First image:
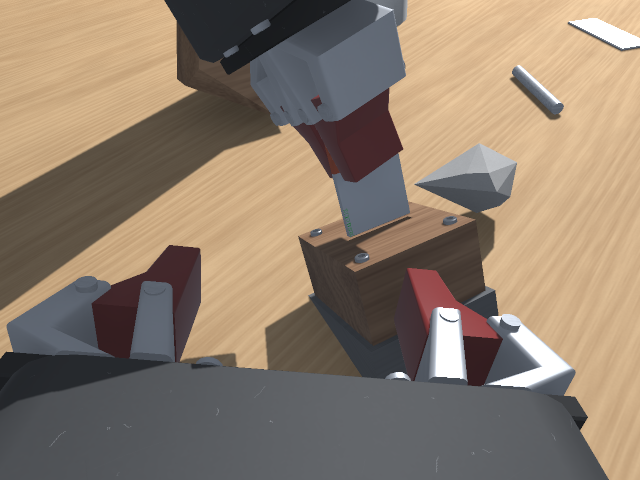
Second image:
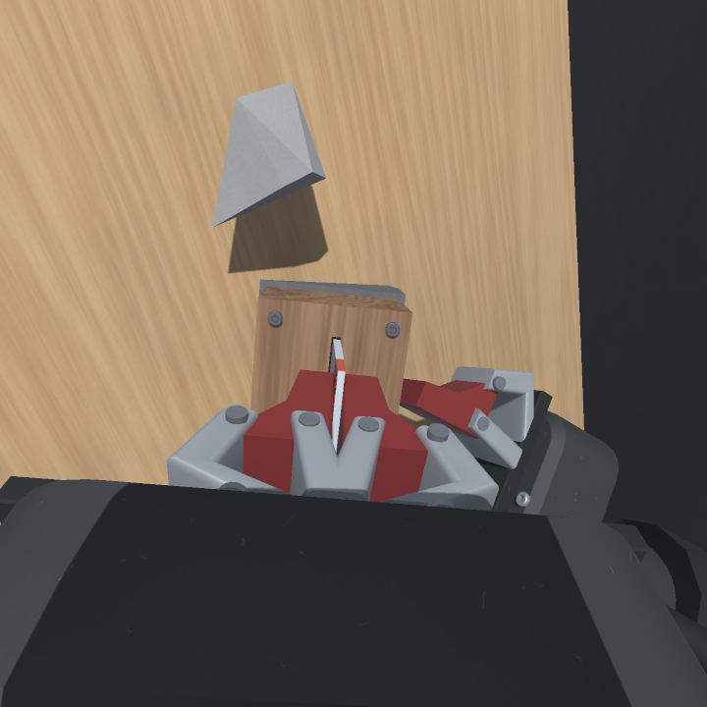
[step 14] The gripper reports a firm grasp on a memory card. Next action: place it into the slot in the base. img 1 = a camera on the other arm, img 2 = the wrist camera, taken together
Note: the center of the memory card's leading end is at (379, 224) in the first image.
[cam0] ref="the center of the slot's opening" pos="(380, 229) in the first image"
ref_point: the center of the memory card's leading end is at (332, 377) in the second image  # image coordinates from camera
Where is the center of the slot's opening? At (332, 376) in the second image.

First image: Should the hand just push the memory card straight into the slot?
Yes. It's lined up and straight, so push it straight in.
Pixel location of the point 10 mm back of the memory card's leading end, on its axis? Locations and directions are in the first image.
(373, 196)
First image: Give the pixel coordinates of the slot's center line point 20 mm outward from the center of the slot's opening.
(367, 173)
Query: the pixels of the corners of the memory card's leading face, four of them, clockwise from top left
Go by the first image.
(347, 236), (406, 212), (410, 213), (350, 237)
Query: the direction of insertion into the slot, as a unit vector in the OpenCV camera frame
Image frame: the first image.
[0.25, 0.91, 0.34]
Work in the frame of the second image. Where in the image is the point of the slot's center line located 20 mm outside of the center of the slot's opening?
(334, 398)
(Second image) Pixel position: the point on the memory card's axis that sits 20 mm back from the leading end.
(334, 400)
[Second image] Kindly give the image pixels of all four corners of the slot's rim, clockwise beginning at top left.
(331, 336), (341, 337), (332, 414), (323, 413)
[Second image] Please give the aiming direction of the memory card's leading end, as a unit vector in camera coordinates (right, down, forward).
[-0.07, -0.26, 0.96]
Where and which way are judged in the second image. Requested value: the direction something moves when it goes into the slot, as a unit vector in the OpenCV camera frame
[-0.07, -0.26, 0.96]
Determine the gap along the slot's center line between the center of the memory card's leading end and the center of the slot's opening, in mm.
2
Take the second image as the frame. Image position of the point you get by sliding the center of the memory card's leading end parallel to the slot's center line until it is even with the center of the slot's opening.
(332, 375)
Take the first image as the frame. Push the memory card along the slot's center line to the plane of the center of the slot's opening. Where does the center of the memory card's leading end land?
(380, 229)
